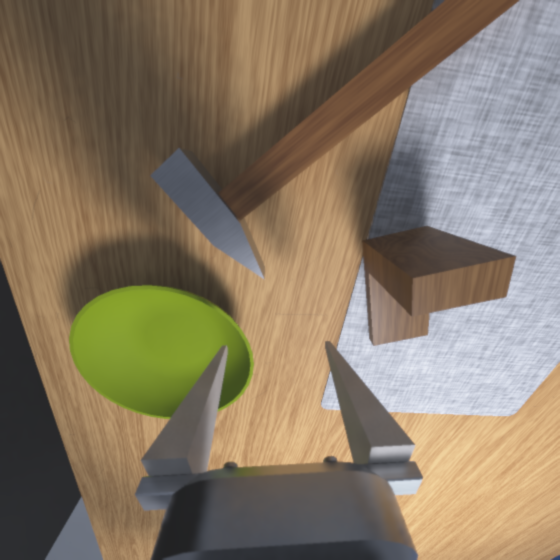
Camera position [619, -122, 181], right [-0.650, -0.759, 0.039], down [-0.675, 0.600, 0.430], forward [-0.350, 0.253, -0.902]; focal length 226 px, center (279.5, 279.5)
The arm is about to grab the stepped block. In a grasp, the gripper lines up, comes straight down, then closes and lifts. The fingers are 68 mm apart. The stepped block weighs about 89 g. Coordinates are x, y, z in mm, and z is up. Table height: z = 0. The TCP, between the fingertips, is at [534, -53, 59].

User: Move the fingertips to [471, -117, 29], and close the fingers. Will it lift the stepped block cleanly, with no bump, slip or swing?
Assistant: No.

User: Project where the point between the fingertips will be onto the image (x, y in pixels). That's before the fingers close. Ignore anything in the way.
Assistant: [382, 324]

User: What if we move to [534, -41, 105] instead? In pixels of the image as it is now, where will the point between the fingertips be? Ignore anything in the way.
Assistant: [262, 418]

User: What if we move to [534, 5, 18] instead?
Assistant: [228, 348]
